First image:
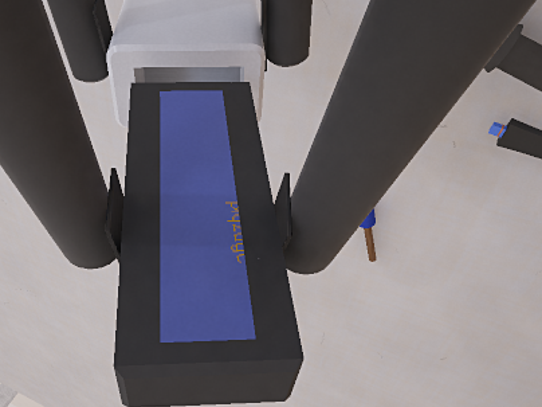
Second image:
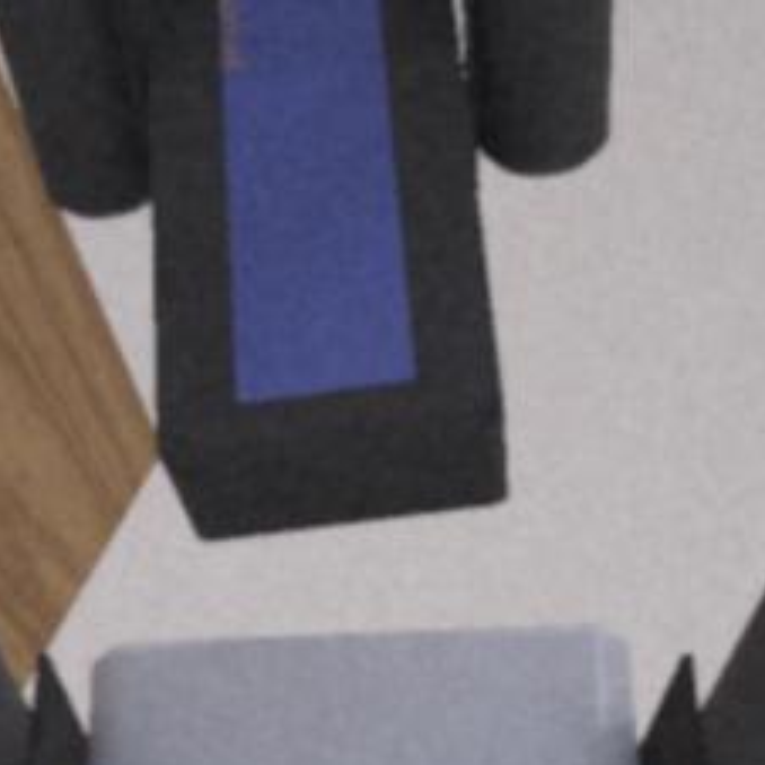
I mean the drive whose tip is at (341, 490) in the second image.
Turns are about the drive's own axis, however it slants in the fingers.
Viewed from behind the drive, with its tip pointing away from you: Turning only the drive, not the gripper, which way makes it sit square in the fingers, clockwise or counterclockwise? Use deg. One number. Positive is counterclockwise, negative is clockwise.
0
